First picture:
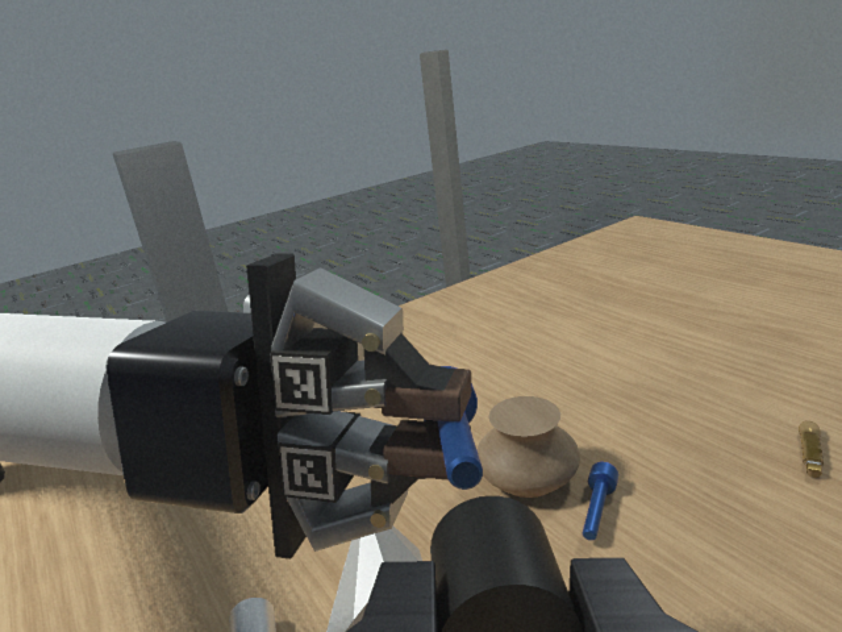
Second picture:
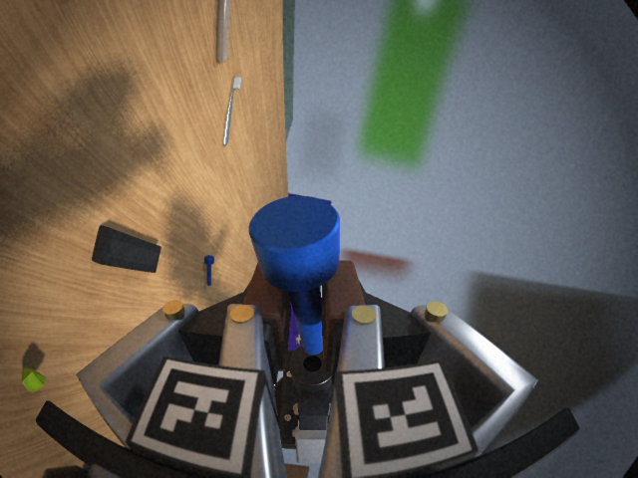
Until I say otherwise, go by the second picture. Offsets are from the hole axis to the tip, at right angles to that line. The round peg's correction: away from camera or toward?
Away from the camera.
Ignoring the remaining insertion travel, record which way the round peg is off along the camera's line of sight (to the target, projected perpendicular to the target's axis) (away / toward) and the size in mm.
Toward, 1.6 mm
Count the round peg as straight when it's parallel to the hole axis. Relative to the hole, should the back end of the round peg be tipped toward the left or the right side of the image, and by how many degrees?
Toward the right side, 4 degrees
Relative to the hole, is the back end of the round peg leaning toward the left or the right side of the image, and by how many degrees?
Toward the left side, 4 degrees
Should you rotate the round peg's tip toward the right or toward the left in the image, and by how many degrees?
Toward the left, 4°
